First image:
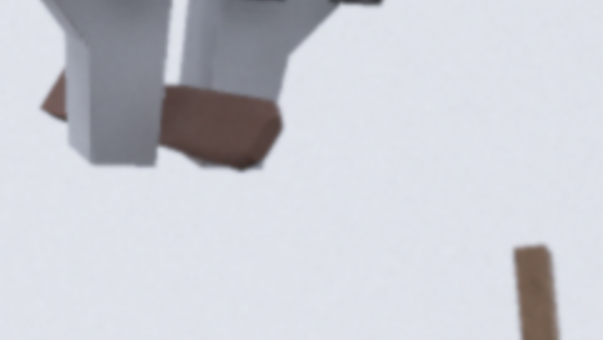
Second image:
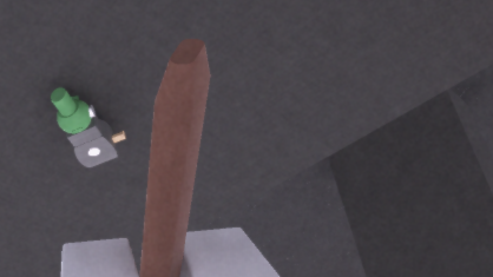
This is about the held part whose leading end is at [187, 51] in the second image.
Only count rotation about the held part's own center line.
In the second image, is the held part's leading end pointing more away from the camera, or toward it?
toward
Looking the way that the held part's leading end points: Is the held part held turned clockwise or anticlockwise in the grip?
anticlockwise
